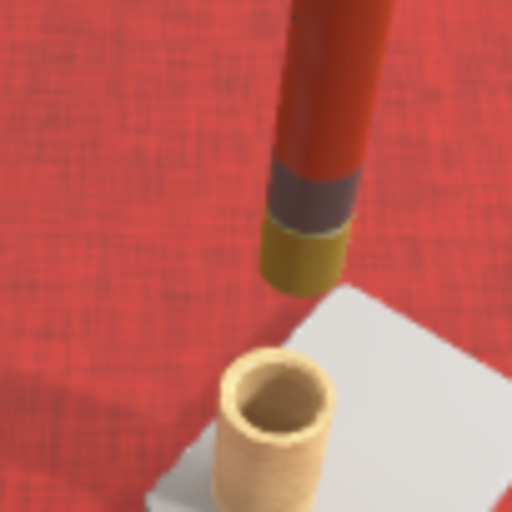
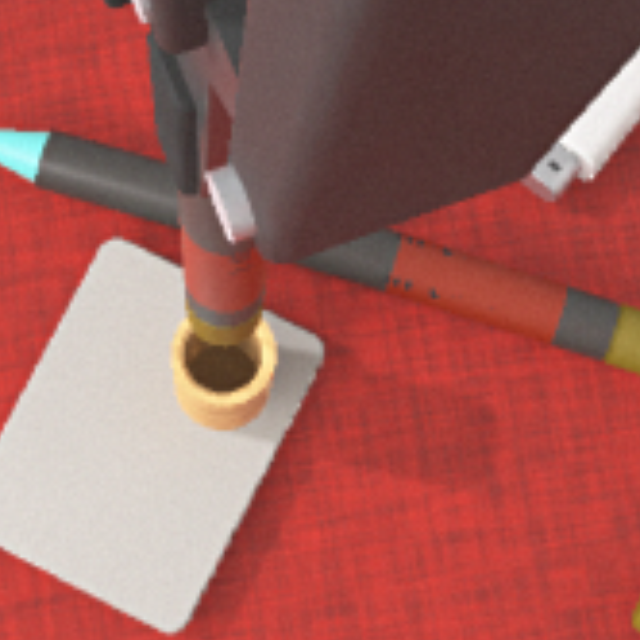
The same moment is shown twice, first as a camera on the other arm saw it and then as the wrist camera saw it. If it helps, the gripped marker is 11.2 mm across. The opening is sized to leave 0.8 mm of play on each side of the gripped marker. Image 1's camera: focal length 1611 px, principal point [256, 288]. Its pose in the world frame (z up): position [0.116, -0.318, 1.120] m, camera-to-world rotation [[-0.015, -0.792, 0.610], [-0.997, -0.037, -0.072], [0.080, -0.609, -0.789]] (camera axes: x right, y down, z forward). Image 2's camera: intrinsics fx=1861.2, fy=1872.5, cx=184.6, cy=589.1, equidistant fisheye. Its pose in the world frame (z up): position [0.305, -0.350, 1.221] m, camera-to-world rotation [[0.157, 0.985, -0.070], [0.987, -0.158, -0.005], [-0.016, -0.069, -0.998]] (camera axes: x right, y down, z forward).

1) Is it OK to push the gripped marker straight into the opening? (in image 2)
Yes. It's lined up and straight, so push it straight in.
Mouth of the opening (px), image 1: [278, 395]
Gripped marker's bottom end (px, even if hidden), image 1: [299, 268]
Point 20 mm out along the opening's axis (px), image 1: [291, 314]
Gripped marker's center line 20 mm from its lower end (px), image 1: [315, 167]
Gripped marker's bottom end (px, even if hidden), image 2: [224, 309]
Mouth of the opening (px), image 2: [223, 353]
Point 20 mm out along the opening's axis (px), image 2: [224, 327]
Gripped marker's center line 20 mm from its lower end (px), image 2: [225, 277]
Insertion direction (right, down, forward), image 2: [0.02, 0.07, 1.00]
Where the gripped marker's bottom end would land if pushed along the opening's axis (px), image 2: [223, 351]
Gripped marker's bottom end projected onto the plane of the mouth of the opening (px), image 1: [277, 397]
